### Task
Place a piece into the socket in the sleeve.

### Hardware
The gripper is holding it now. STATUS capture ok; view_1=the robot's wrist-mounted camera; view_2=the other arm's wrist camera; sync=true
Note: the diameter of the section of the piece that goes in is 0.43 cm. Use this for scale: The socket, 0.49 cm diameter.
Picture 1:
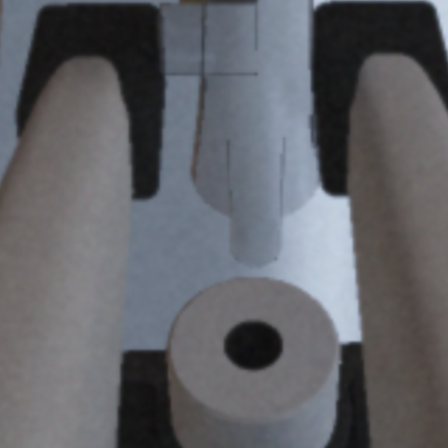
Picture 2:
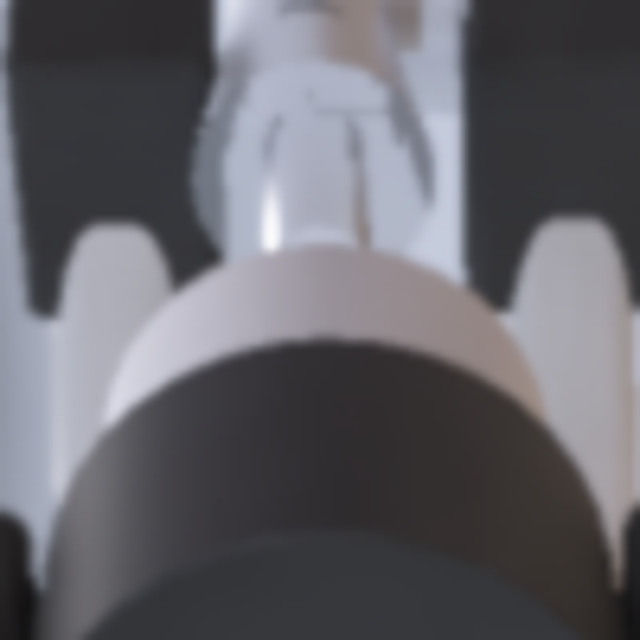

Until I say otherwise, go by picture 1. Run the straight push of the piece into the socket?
Yes. It's lined up and straight, so guide it straight in.
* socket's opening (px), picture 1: [253, 345]
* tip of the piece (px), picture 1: [255, 247]
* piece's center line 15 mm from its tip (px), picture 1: [256, 126]
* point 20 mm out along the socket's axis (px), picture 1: [253, 205]
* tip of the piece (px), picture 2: [318, 276]
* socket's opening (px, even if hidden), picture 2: [326, 445]
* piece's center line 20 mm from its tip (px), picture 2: [312, 91]
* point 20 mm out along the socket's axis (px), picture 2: [321, 220]
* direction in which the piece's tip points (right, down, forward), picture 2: [0.05, 0.54, -0.84]
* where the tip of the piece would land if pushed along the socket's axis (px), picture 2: [321, 445]
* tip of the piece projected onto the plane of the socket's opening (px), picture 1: [255, 345]
